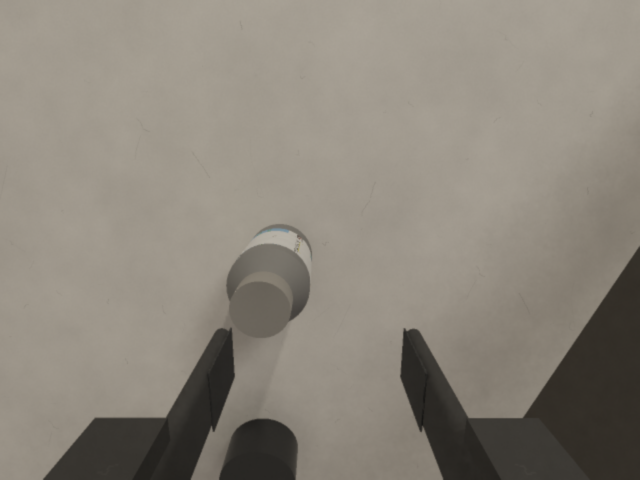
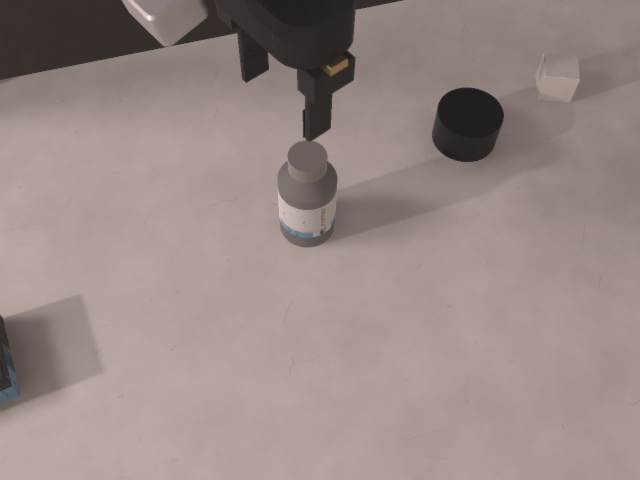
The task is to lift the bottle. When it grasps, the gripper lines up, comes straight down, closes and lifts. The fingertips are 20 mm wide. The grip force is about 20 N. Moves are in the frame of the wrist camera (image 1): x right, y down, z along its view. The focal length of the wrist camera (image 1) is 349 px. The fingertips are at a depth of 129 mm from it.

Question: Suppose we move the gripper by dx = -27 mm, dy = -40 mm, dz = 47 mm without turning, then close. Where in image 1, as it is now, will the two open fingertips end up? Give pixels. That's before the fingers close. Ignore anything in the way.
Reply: (202, 243) and (325, 243)

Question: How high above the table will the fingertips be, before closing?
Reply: 64 mm

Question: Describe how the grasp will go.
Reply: It slips out as the fingers close.

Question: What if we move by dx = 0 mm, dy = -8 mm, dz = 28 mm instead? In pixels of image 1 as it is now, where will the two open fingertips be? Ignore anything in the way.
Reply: (249, 314) and (387, 315)

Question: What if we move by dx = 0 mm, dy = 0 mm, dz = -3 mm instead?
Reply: (231, 355) and (403, 356)
